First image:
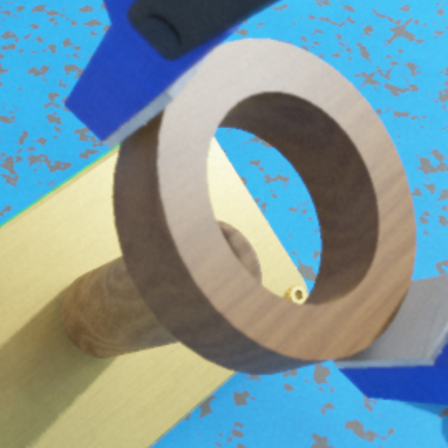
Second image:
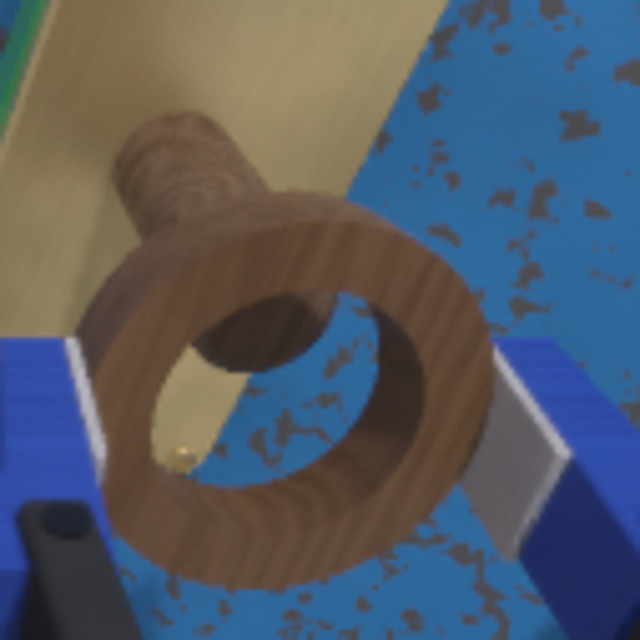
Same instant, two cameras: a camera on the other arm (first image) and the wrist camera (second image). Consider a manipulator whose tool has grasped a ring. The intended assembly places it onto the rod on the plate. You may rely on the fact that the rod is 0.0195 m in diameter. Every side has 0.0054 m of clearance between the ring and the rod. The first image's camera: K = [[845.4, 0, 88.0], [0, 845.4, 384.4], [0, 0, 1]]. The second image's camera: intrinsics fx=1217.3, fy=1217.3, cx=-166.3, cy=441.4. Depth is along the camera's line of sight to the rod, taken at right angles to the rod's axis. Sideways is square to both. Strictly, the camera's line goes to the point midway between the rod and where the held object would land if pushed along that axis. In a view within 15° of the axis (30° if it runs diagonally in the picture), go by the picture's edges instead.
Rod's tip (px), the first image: (219, 273)
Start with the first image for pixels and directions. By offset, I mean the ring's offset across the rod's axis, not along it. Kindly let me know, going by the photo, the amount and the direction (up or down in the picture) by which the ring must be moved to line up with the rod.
Down, 6 mm
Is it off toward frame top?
Yes
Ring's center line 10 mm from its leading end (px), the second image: (281, 412)
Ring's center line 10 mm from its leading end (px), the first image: (289, 201)
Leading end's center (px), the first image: (243, 224)
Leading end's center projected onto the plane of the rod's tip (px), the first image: (194, 245)
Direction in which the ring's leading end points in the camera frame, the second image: [-0.03, -0.45, 0.89]
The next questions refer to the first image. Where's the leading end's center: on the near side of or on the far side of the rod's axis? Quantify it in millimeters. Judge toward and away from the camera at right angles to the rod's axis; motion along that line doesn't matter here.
Near side, 3 mm
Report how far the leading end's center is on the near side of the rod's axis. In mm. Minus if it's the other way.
3
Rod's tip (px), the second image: (265, 318)
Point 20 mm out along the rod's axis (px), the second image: (317, 402)
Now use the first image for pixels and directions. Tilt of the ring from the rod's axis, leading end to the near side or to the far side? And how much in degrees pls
Near side, 8 degrees
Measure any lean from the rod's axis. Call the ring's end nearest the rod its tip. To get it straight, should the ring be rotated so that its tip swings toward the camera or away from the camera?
Away from the camera
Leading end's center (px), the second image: (251, 375)
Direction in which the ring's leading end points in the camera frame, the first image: [-0.47, 0.16, 0.87]
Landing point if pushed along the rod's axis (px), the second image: (218, 315)
